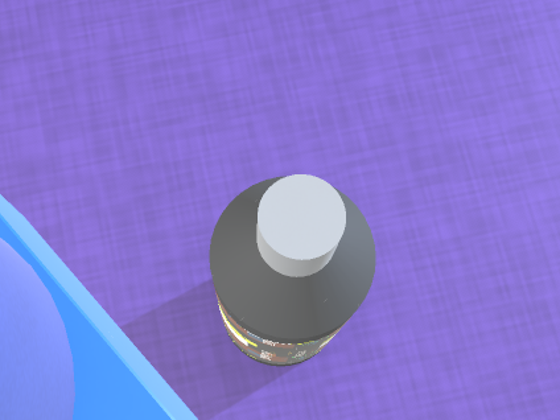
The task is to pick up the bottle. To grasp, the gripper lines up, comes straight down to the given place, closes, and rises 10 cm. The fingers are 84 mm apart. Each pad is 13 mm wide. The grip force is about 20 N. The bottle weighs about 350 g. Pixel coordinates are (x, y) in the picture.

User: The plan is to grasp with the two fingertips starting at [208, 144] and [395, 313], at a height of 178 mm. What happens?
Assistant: It's held firmly, and lifts cleanly.
